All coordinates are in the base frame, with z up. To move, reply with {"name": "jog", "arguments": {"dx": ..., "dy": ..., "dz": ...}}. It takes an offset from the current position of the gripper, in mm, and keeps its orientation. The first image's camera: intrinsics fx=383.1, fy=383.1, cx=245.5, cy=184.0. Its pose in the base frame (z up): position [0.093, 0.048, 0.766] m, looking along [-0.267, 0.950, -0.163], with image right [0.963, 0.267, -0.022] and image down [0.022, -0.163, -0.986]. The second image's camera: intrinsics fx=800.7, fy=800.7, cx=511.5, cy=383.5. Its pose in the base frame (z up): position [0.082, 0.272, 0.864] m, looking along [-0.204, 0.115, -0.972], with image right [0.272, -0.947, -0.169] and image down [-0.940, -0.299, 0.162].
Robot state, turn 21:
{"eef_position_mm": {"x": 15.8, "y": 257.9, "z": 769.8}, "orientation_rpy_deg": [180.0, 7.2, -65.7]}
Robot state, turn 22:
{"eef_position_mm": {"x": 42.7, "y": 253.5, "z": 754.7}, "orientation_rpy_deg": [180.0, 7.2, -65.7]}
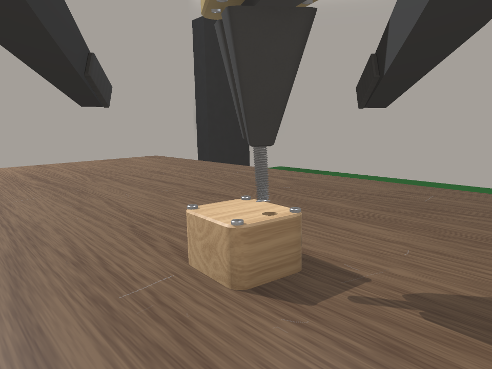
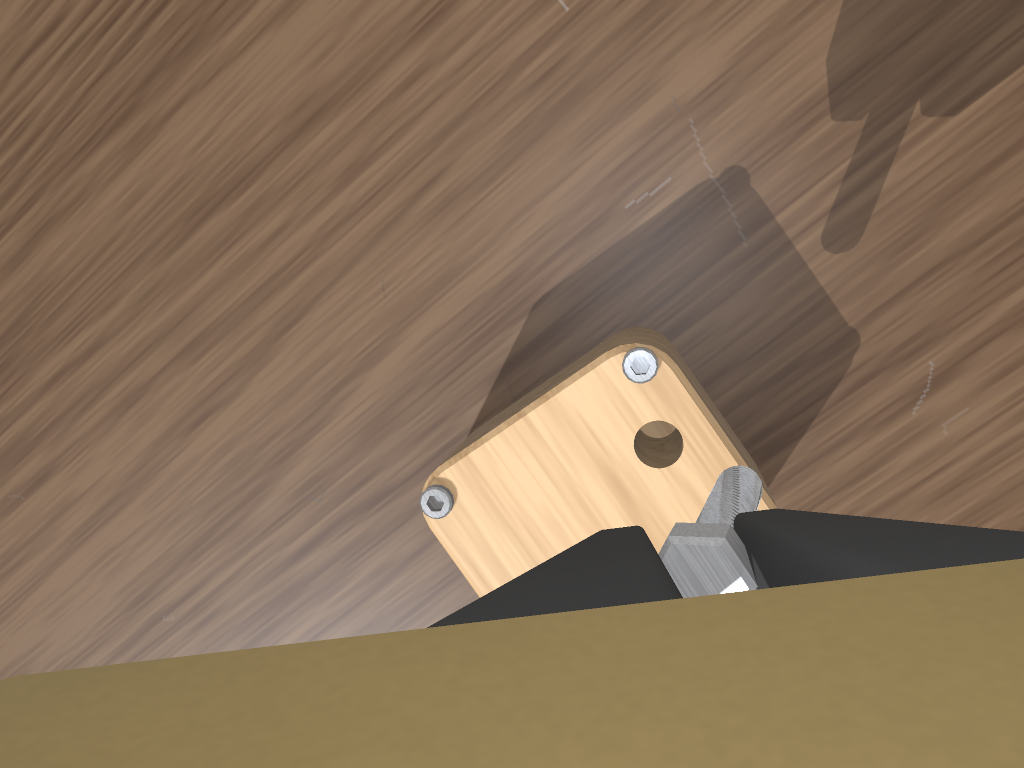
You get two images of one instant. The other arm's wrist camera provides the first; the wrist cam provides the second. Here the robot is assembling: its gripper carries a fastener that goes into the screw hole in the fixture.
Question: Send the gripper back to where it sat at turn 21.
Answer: {"name": "jog", "arguments": {"dx": -26.9, "dy": 4.4, "dz": 15.1}}
